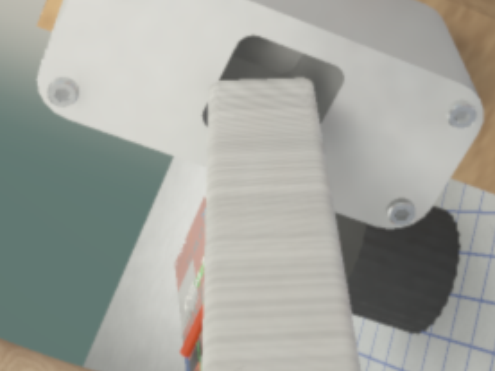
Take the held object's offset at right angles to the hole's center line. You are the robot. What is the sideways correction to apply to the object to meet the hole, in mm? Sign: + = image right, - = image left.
+2.4 mm

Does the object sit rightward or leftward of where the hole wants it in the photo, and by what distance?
Leftward, 2.4 mm

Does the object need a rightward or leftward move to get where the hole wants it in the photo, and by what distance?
Rightward, 2.4 mm

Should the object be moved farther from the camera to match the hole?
No

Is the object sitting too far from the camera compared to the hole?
Yes

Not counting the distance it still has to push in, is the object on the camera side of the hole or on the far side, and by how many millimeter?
On the far side, 4.2 mm.

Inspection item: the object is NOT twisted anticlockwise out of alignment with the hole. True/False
False
